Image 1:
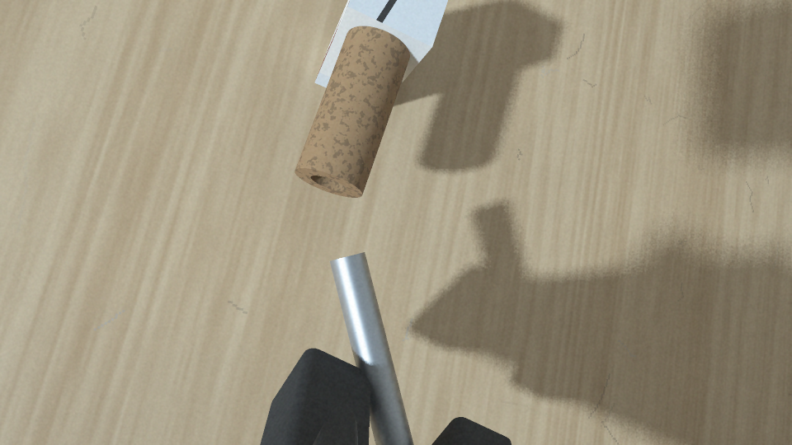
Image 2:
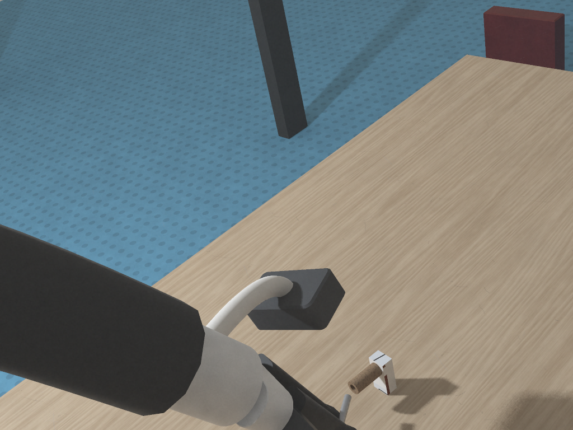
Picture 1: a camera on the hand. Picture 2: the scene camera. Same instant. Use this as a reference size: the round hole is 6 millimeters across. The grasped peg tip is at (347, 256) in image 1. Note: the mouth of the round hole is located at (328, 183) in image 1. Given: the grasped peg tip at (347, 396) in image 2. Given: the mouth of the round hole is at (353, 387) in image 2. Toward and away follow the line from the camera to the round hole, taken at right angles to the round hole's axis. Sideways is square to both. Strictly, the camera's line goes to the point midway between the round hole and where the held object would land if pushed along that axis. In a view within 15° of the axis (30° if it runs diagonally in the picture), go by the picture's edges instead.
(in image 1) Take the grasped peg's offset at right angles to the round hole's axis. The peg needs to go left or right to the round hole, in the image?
Left

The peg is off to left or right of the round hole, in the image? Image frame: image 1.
Right

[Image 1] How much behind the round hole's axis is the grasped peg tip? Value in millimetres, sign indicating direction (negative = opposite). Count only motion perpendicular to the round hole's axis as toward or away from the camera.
-2.7

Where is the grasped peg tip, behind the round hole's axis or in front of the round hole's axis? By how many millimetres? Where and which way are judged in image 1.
In front, 2.7 mm

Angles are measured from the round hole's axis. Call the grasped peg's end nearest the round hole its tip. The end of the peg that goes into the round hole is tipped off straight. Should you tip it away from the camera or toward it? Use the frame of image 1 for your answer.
away

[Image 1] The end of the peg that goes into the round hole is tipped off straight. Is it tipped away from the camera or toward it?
toward

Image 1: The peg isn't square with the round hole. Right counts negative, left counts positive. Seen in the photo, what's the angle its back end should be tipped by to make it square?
33°

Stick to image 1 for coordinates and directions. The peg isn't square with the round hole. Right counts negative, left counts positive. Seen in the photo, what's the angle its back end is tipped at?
-33°
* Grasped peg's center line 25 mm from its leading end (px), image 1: (389, 421)
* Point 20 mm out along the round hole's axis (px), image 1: (284, 305)
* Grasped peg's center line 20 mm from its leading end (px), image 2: (341, 418)
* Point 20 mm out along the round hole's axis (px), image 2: (333, 403)
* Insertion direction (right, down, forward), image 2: [0.75, -0.48, 0.45]
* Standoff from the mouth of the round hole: 10.3 mm
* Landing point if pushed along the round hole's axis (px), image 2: (358, 388)
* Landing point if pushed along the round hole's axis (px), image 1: (369, 193)

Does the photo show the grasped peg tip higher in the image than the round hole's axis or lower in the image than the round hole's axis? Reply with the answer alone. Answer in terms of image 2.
Lower

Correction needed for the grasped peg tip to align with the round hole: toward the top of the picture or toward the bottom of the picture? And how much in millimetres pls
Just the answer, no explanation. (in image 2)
Up, 2.5 mm

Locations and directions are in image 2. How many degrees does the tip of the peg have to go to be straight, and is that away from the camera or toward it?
22°, toward the camera
